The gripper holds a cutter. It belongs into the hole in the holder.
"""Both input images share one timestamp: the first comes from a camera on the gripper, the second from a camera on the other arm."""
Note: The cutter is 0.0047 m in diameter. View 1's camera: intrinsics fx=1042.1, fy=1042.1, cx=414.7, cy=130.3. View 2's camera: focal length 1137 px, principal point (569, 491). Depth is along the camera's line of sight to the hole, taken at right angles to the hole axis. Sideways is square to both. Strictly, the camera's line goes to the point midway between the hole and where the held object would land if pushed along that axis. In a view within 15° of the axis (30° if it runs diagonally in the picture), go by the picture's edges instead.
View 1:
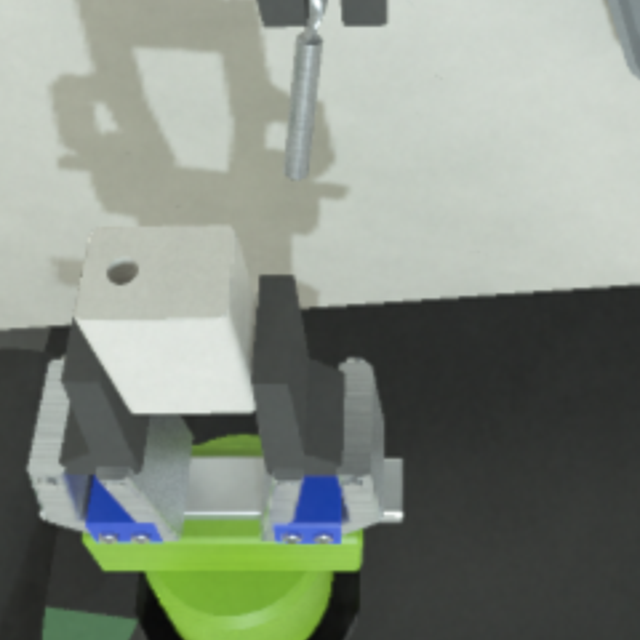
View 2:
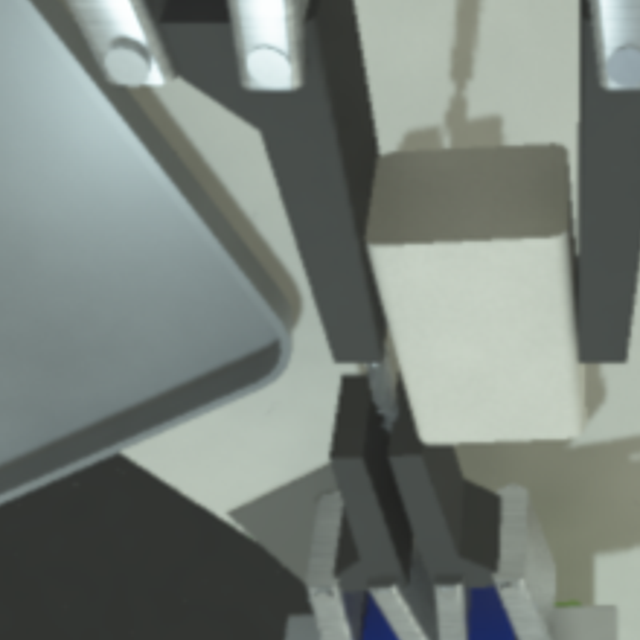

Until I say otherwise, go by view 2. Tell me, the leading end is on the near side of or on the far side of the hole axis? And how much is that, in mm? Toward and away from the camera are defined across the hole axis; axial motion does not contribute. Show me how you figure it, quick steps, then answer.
View 2: leading end at (375, 351), hole at (540, 393)
View 1: leading end at (295, 174), hole at (122, 270)
Let g be the gap along the axis, d the offset away from view 2's camera, and s the offset to the right in view 2
s ≈ -26.1 mm
In view 2 it looks -11.3 mm out along the axis: 0.65 g - 0.75 d - 0.08 s = -11.3
In view 1 it looks 2.3 mm out along the axis: 0.53 g + 0.63 d + 0.57 s = 2.3
Solving: g = 5.5 mm, d = 22.6 mm
Answer: Far side, 22.6 mm

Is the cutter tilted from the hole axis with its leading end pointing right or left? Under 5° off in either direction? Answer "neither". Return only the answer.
neither

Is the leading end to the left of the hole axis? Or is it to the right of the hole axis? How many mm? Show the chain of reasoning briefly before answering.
Leading end at (375, 351), hole at (540, 393)
Gap along the axis ≈ 5.6 mm
Pushed straight in, it lands at (369, 329)
Its miss has a component of 153.6 px left
Scale that way ≈ 5.89 px/mm
Offset = 153.6 / 5.89 = 26.1 mm
Answer: Left, 26.1 mm

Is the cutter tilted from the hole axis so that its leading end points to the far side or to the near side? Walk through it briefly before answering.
Leading end at (375, 351)
30 mm back along its center line: (386, 401)
If it were straight, that would be at (406, 453)
The difference has a component of 46.4 px to the far side
At about 3.77 px/mm, that's 46.4 / 3.77 = 12.3 mm
Its tail end leans asin(12.3 / 30) = 24° that way, so its leading end points to the near side
Answer: Near side
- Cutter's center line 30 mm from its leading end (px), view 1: (310, 26)
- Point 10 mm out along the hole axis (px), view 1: (109, 242)
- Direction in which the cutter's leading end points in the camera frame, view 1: [-0.14, 0.85, 0.51]
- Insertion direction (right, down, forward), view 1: [0.00, 0.59, 0.81]
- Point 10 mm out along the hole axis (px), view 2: (545, 431)
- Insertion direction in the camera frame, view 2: [-0.06, -0.58, -0.81]
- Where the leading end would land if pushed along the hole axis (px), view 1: (298, 190)

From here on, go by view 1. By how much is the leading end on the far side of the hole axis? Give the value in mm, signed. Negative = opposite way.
4.9

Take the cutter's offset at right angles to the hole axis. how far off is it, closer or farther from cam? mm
farther, 4.9 mm
